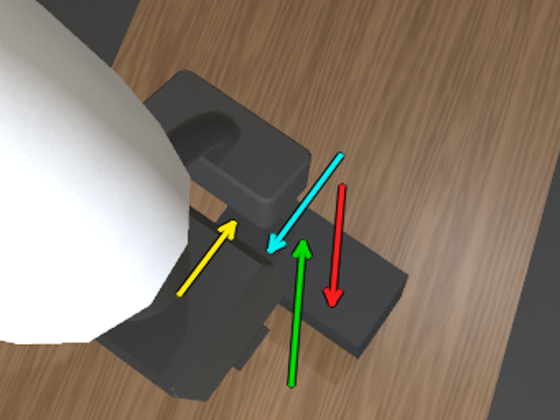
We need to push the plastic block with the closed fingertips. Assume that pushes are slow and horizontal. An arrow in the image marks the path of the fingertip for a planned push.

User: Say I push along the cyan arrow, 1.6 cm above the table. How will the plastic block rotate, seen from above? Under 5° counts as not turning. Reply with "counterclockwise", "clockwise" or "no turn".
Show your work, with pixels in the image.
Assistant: The push goes from [340, 155] to [270, 250].
In the image, it goes mostly down.
The center of mass is at [309, 270]. Projected to the push's height, it's at [311, 276].
The push's line passes left of the center of mass.
Pushing down, left of the center of mass, turns it counterclockwise.
Answer: counterclockwise
